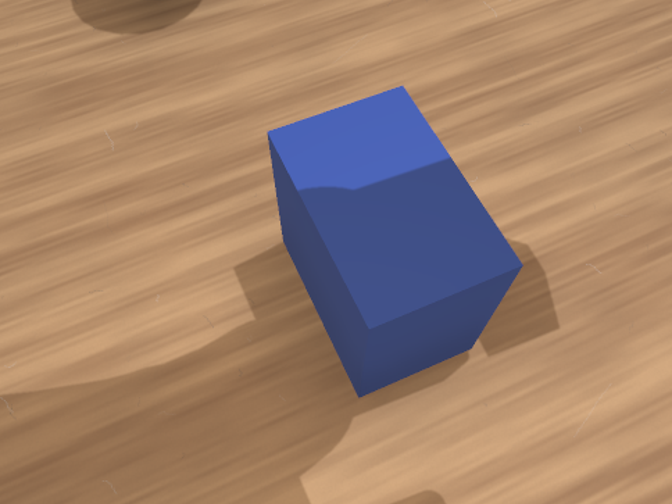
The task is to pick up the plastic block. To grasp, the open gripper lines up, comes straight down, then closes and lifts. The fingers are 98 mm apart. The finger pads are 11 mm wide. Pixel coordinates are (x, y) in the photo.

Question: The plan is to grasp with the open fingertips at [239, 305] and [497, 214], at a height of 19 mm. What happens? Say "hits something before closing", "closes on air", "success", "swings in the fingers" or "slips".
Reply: success
